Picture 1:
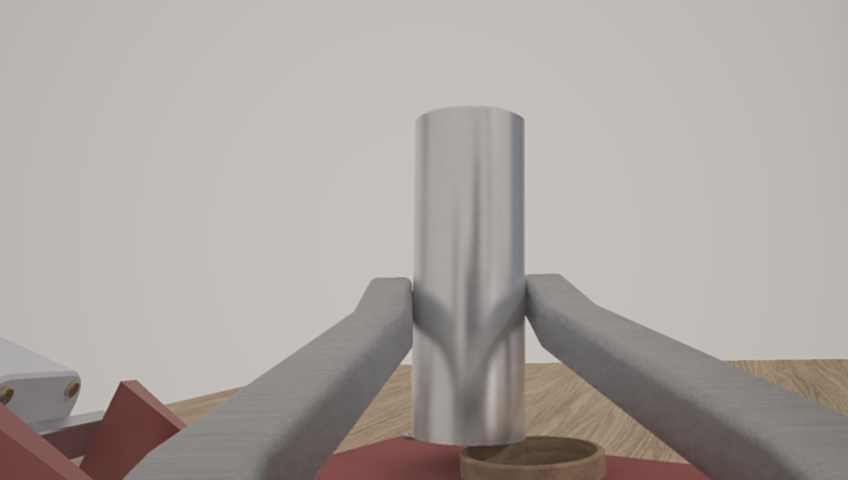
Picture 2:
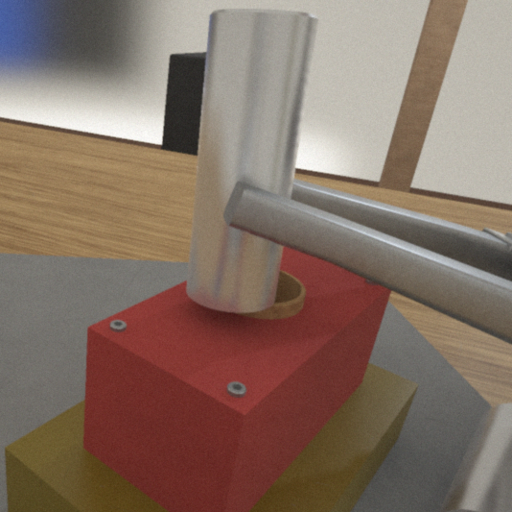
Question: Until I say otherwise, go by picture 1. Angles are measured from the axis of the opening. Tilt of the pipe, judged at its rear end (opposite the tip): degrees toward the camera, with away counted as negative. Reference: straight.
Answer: -2.1°
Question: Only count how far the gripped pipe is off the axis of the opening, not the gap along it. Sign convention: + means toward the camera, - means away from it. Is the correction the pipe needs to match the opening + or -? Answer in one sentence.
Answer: The correction is +.
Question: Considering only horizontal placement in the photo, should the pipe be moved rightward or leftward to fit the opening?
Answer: It should be moved rightward.
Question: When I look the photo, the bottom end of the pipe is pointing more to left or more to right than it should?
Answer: left
